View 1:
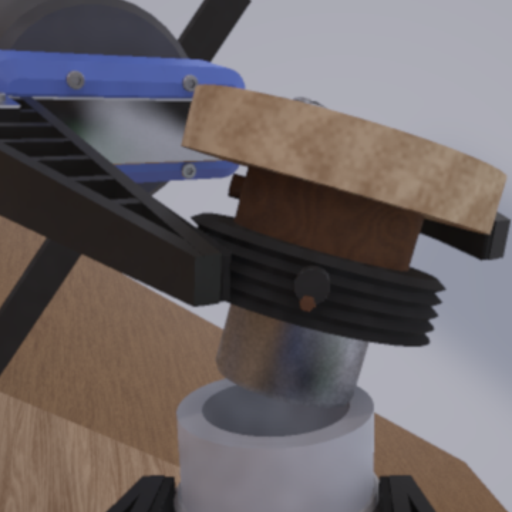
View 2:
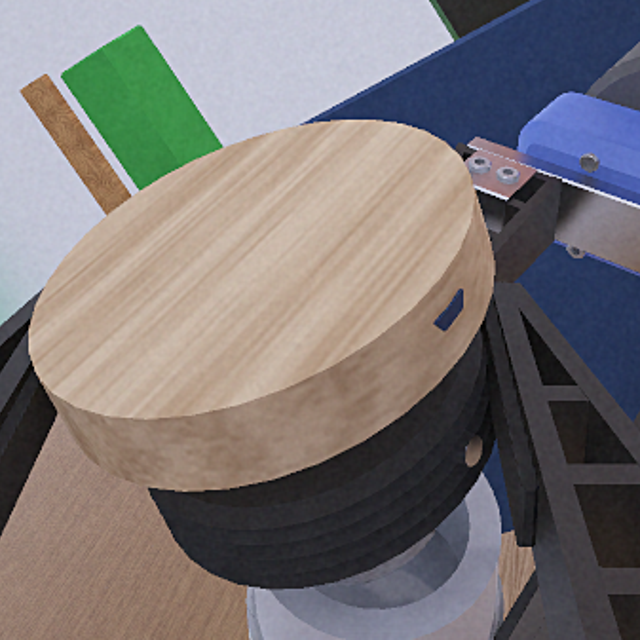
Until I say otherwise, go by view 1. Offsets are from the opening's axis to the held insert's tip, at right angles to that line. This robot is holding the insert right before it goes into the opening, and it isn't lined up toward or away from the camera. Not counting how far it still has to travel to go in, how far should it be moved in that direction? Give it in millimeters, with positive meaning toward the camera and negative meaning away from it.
+1.7 mm
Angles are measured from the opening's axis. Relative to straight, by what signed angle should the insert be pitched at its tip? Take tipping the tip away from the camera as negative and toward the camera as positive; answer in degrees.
-5°
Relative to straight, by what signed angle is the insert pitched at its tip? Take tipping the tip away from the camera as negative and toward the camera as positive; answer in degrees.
+5°
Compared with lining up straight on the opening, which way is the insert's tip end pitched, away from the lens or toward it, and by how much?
Toward the lens, 5°
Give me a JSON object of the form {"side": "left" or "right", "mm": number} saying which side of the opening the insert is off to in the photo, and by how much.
{"side": "right", "mm": 1.4}
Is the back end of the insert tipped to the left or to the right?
right
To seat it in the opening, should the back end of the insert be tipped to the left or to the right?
left
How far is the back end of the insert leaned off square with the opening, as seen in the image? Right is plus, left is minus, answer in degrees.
16°
